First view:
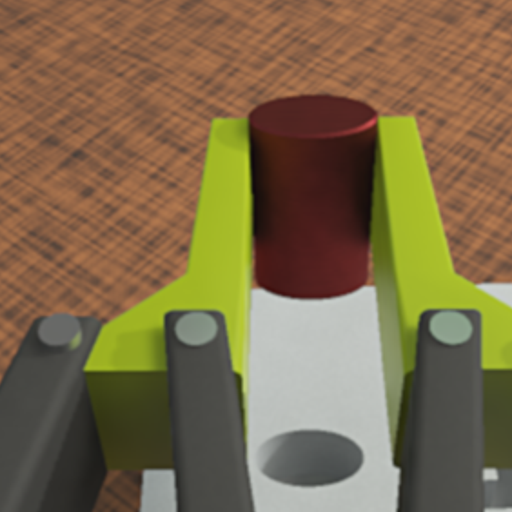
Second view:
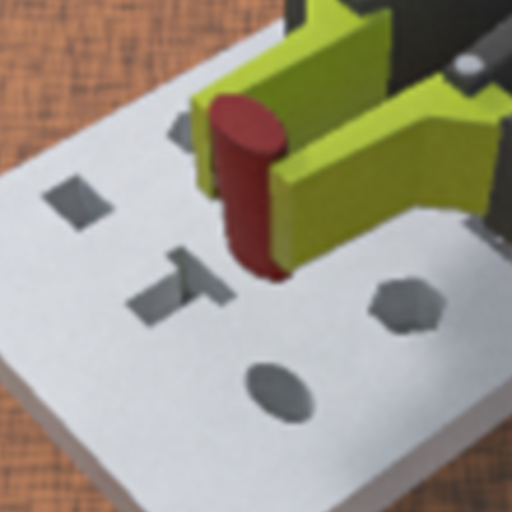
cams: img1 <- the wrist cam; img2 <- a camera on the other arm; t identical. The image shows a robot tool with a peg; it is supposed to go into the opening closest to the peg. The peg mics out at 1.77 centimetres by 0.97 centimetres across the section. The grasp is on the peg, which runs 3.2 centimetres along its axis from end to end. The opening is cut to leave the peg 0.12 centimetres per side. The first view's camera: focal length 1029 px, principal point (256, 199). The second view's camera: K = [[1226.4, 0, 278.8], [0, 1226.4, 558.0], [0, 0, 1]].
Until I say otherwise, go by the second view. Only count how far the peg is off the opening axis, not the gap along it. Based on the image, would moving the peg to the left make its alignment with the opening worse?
Yes
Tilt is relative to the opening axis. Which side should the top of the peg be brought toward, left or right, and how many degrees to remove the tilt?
Right, 1.9°
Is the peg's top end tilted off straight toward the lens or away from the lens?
Toward the lens, 1.8 degrees.
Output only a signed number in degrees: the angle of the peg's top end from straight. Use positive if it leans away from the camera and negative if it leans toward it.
-1.8
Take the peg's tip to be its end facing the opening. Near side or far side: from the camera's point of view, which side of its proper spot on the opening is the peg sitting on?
Near side
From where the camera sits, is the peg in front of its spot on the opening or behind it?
in front
